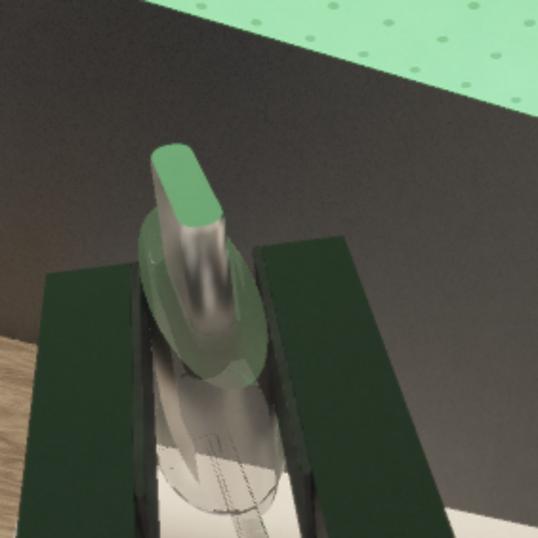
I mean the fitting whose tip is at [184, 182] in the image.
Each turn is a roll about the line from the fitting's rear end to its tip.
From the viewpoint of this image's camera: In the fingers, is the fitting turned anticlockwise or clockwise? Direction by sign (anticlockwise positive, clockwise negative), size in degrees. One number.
11
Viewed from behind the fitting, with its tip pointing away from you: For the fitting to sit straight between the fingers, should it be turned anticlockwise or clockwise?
Anticlockwise
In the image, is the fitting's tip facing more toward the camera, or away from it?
Toward
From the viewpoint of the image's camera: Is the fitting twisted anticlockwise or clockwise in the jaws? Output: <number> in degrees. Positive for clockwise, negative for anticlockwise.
-11
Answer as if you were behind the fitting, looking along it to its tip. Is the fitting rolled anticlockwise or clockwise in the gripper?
Clockwise
